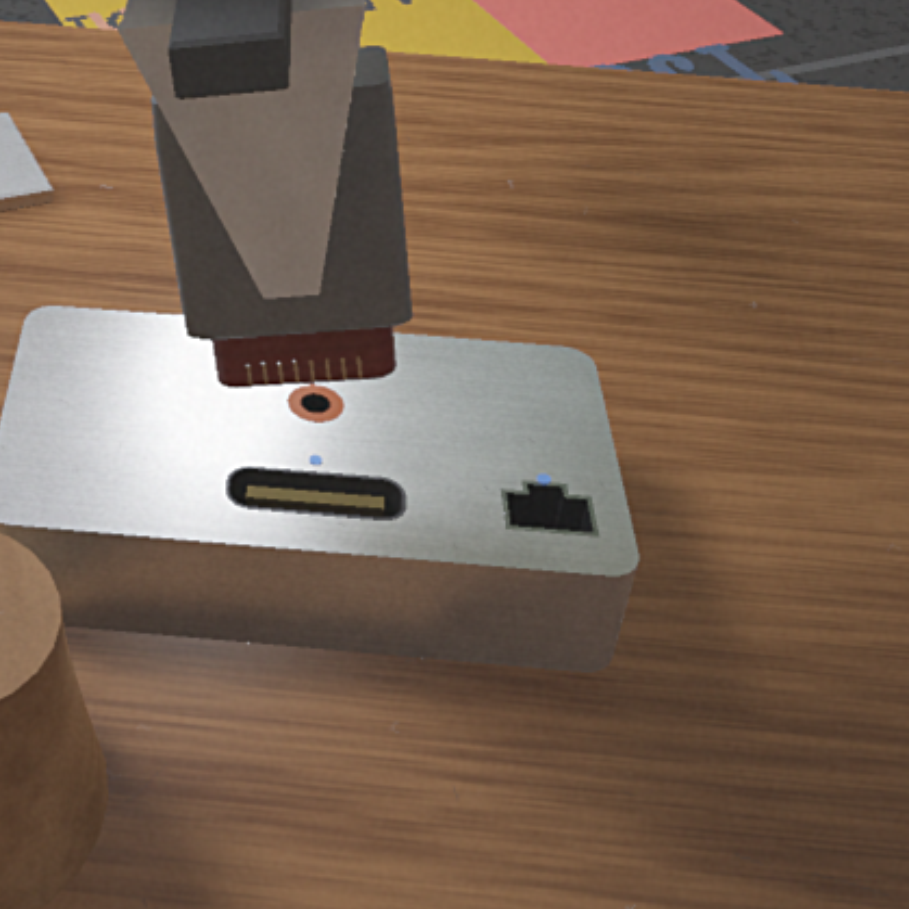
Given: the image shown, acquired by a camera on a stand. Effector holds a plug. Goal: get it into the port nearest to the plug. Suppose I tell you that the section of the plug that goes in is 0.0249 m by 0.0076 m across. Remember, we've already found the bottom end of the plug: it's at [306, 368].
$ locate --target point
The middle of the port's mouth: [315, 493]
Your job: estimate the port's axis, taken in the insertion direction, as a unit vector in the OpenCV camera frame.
[-0.04, 0.85, 0.53]

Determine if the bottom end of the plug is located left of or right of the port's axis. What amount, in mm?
3.4 mm left

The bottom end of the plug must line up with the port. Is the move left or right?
right

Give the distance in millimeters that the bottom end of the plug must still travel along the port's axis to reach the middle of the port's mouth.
23.0 mm

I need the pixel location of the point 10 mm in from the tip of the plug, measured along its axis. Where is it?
[298, 308]

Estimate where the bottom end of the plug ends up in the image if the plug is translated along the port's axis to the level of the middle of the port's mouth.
[292, 491]

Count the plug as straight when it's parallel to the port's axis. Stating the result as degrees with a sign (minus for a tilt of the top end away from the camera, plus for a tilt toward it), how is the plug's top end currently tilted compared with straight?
-3°

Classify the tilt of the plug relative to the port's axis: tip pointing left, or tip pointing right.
right

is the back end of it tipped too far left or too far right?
left

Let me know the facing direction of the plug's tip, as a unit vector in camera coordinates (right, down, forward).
[0.14, 0.88, 0.45]

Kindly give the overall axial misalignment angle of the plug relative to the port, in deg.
12
